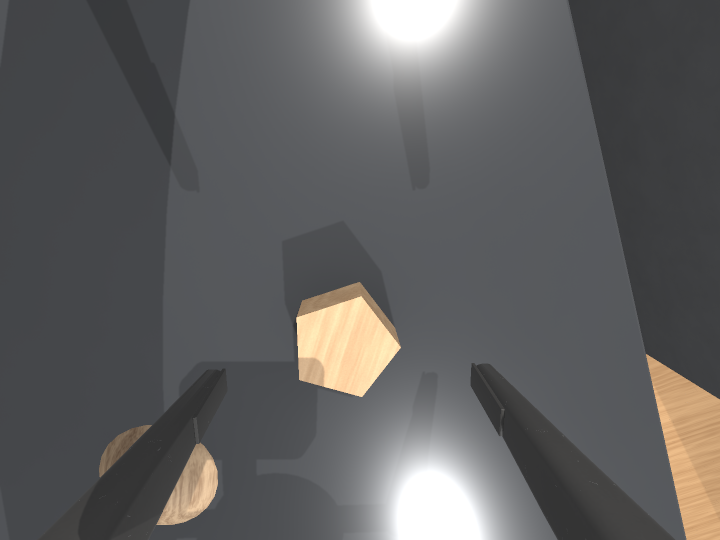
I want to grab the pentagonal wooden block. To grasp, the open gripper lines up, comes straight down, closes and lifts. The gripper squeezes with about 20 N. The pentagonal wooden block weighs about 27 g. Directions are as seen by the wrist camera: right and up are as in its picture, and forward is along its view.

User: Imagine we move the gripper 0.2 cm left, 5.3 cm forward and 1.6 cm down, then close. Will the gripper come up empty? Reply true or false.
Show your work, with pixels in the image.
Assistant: Open fingertips: (254, 383) and (440, 379)
Their height above the table: 1.2 cm
Way in: clear.
The fingers overlap it by 1.4 cm from their tips.
They meet a corner or a slope.
That's too steep for friction to hold.
Answer: true
